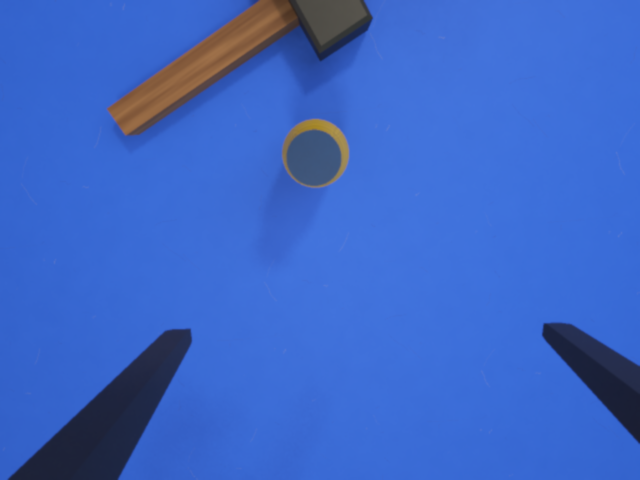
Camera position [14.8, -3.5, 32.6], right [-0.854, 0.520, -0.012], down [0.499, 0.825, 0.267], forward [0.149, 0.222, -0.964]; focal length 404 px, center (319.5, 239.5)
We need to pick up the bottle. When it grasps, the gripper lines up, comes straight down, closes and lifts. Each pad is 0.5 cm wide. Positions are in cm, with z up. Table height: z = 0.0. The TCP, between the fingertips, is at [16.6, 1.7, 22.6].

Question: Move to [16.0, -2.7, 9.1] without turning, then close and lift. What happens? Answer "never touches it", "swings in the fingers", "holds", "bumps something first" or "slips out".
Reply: holds

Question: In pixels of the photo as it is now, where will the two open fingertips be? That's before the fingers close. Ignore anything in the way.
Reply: [231, 154] and [399, 150]

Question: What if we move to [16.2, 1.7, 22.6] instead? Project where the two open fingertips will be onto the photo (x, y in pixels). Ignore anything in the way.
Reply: [205, 326] and [559, 320]

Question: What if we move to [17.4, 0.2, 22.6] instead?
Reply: [137, 306] and [494, 300]

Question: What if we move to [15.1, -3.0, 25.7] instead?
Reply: [46, 171] and [614, 157]

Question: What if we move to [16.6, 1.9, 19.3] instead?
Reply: [224, 294] and [496, 289]

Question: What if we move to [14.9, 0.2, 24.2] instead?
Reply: [191, 280] and [625, 272]

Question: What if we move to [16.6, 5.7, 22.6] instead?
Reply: [271, 439] and [597, 435]

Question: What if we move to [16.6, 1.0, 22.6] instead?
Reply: [177, 316] and [533, 310]

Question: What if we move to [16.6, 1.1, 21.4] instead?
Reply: [193, 300] and [513, 295]
